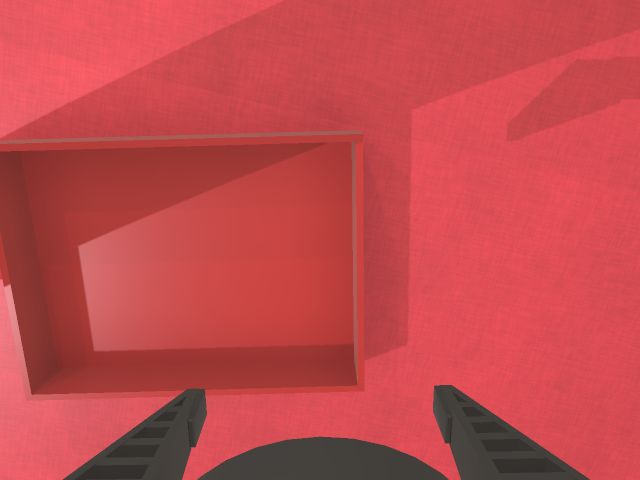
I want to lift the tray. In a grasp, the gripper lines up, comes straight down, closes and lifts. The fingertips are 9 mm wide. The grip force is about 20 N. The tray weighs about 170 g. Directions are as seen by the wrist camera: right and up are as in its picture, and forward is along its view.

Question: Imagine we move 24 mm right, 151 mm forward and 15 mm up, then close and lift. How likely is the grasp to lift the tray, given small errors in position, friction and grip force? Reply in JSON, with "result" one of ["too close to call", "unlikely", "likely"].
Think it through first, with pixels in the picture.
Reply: Open fingertips: (298, 301) and (418, 299)
Their height above the table: 22 mm
Way in: clear.
The fingers overlap it by 15 mm from their tips.
Width at the pads: 3 mm
Once gripped, the pads press on it head-on.
Weight: about 170 g
Center of mass: (193, 262), 104 mm horizontally from the middle of where it's gripped
The pads can hold that.
Answer: {"result": "likely"}

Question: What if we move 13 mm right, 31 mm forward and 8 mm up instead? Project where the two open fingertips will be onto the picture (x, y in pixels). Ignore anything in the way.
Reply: (258, 355) and (449, 352)

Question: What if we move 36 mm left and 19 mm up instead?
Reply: (93, 342) and (320, 339)

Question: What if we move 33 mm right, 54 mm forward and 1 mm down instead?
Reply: (311, 363) and (483, 361)

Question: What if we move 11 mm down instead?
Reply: (206, 436) and (433, 433)
